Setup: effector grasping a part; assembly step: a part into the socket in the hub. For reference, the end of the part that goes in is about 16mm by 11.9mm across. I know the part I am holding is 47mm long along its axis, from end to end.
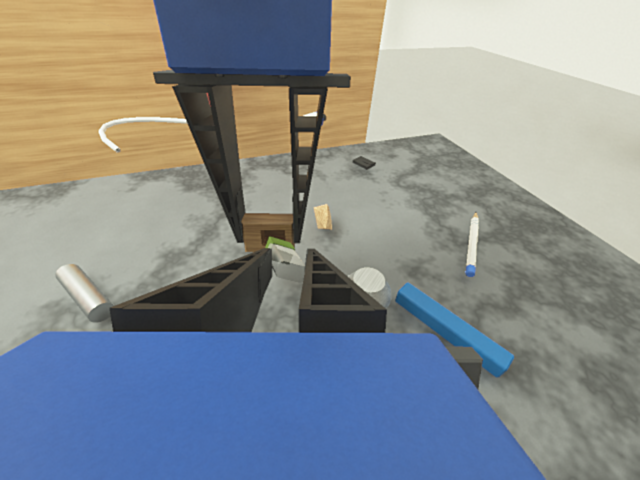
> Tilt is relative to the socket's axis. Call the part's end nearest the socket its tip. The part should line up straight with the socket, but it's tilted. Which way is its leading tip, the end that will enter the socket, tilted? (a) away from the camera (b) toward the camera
a

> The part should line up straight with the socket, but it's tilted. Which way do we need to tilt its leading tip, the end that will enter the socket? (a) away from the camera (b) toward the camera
b

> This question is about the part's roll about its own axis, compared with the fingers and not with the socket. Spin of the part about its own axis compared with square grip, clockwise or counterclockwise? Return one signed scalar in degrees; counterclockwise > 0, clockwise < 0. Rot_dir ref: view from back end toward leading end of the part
-22.1

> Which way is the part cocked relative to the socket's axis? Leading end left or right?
Left

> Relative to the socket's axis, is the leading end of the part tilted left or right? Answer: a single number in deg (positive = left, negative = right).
+14.5

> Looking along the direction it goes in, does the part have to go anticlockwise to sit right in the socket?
Yes

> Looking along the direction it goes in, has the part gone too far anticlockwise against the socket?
No

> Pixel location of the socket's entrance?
(273, 238)

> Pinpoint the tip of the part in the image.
(276, 245)

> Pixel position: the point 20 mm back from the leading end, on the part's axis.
(282, 255)

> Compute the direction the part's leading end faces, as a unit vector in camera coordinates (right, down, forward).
[-0.33, -0.30, 0.90]

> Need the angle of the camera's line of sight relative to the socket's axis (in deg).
31.4

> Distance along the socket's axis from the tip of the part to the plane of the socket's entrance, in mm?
11.8 mm

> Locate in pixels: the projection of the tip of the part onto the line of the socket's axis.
(271, 246)

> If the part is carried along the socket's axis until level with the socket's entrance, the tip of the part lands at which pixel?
(278, 237)
